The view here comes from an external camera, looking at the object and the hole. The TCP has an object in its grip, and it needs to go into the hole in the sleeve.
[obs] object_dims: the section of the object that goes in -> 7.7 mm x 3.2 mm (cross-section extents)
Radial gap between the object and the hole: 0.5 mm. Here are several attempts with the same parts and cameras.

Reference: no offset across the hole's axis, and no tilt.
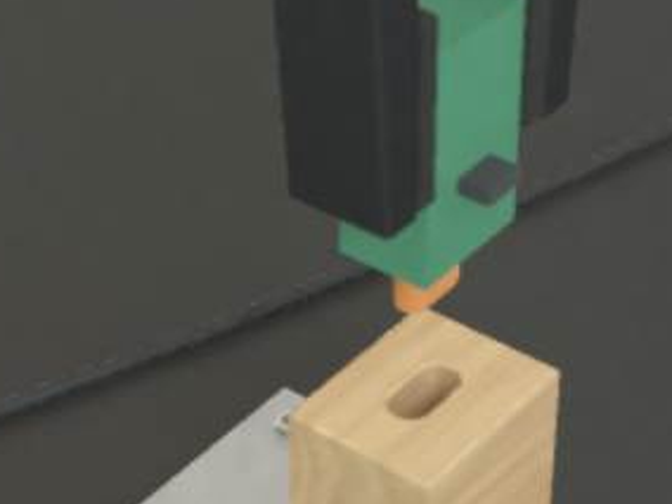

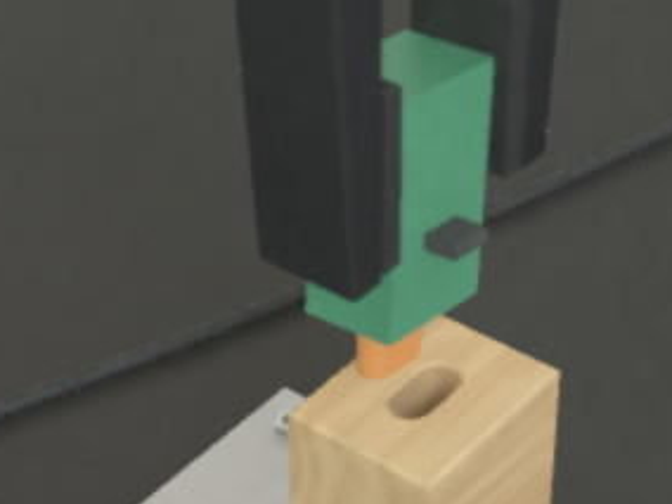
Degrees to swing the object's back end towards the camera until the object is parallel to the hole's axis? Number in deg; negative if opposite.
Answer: +9
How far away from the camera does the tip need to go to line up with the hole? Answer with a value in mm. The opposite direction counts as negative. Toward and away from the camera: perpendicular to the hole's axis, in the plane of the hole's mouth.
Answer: +2.8
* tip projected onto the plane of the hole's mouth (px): (388, 408)
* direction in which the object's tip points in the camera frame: [0.03, 0.87, 0.49]

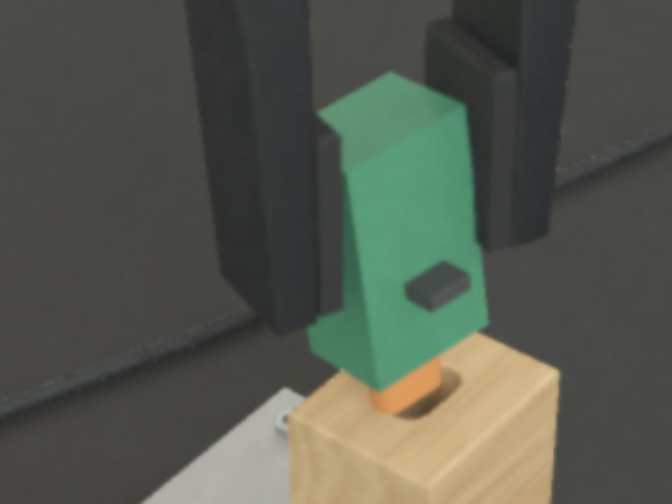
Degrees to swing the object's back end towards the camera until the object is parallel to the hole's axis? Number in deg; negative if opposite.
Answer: +3
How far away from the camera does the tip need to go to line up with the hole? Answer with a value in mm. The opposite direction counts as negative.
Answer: +3.6
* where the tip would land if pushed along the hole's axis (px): (406, 415)
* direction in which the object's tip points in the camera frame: [0.19, 0.81, 0.56]
